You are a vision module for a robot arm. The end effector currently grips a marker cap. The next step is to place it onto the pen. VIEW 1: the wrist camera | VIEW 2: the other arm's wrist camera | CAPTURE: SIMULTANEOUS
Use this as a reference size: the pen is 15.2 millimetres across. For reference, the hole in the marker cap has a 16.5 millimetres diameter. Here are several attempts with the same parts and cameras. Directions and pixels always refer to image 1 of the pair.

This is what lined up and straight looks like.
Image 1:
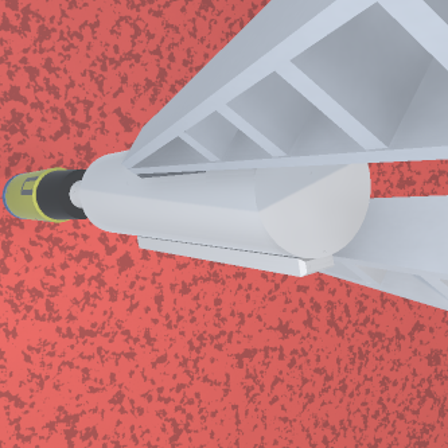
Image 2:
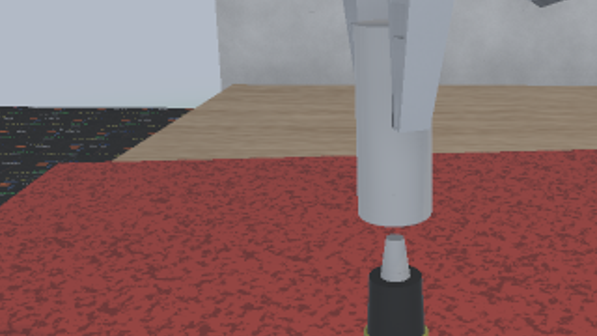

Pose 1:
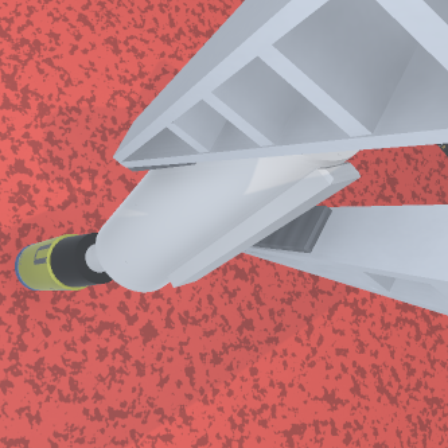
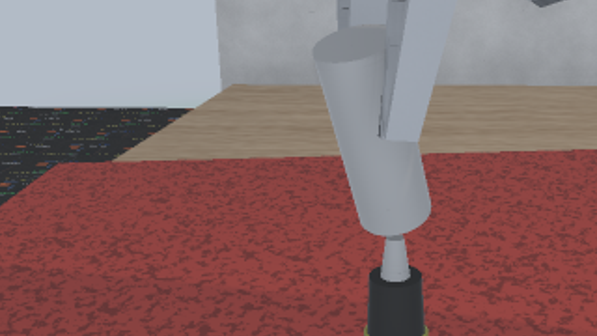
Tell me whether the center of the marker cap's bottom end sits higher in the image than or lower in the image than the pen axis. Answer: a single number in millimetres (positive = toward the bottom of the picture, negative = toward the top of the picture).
0.3
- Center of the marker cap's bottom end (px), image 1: [134, 253]

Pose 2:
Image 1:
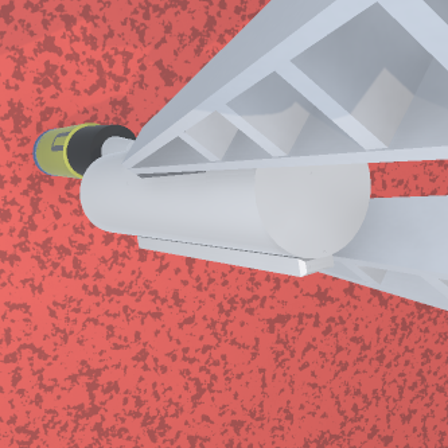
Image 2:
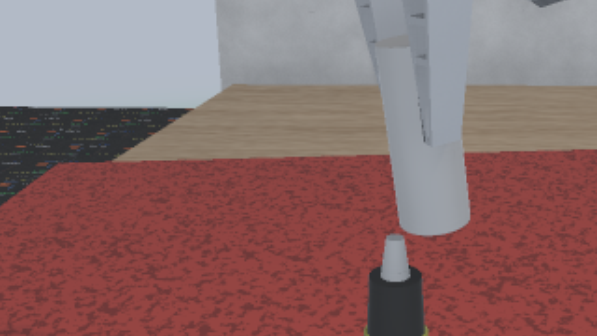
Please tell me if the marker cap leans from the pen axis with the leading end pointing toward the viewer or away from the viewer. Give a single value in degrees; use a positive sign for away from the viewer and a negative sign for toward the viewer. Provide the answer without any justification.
-4
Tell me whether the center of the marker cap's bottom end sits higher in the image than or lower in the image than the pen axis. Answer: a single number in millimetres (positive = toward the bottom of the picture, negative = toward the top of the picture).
10.4
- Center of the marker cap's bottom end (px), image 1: [115, 193]

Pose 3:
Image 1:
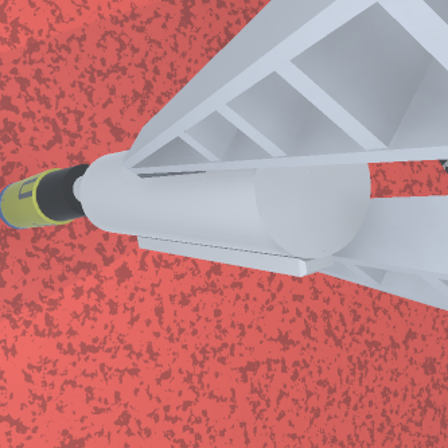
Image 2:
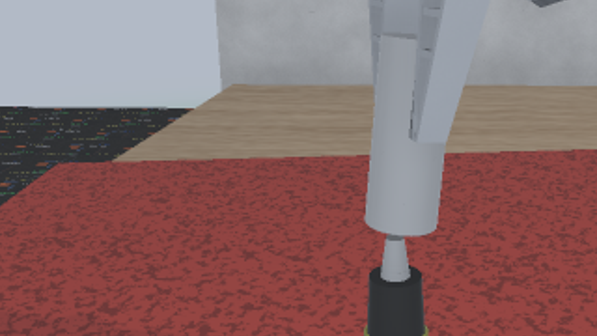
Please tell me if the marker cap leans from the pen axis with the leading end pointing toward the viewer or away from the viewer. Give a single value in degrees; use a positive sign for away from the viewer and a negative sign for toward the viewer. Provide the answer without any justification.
4
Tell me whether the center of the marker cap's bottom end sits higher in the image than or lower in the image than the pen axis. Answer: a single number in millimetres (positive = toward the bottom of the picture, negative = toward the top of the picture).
2.4
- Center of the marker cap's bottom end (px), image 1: [115, 193]

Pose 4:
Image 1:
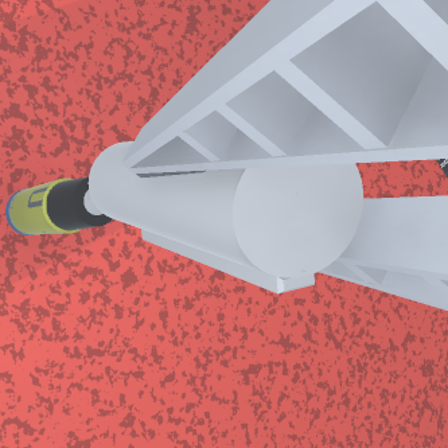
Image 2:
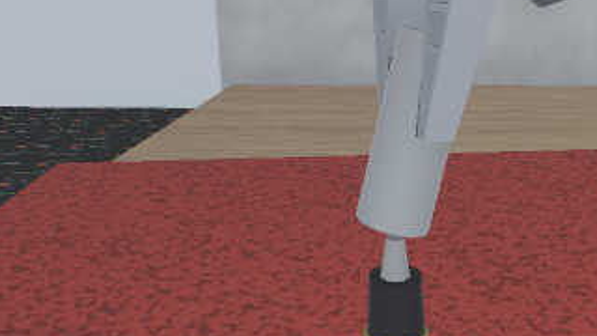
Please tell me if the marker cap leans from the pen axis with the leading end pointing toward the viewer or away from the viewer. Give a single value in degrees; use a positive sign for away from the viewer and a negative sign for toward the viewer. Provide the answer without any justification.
11
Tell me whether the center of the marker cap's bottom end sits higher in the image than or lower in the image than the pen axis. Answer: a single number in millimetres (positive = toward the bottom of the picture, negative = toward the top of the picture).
-3.5
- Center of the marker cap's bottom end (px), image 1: [125, 181]

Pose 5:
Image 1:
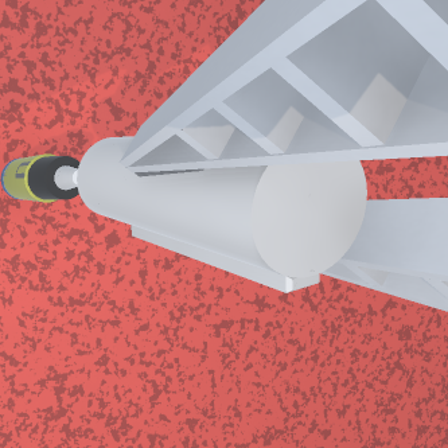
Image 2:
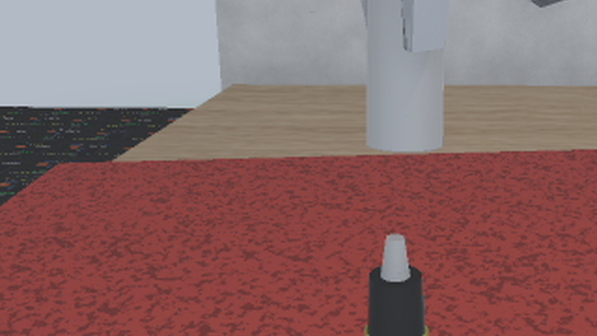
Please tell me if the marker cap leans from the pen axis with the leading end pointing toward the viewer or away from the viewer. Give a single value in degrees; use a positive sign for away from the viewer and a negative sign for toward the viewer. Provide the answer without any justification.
-2
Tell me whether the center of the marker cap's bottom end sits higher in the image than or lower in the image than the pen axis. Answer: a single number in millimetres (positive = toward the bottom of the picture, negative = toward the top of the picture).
0.0
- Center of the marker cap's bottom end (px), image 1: [112, 177]
